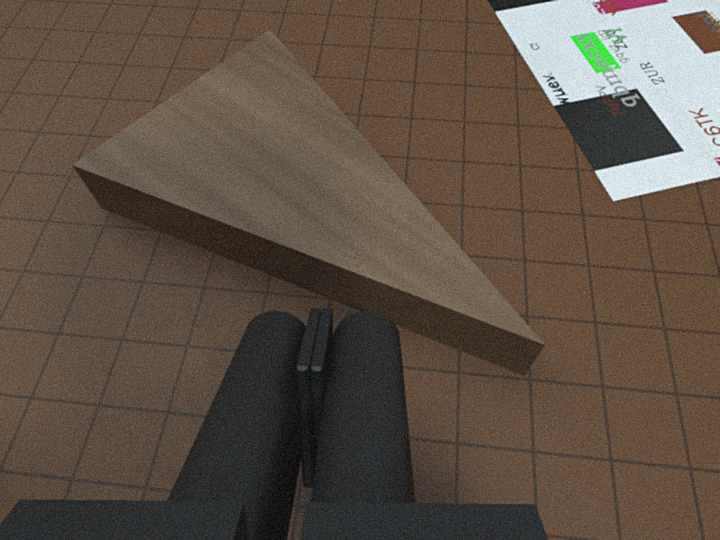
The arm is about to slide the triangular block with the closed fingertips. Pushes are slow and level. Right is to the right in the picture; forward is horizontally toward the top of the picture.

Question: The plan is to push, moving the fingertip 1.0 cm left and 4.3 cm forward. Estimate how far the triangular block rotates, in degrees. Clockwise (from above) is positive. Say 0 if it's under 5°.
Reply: -24
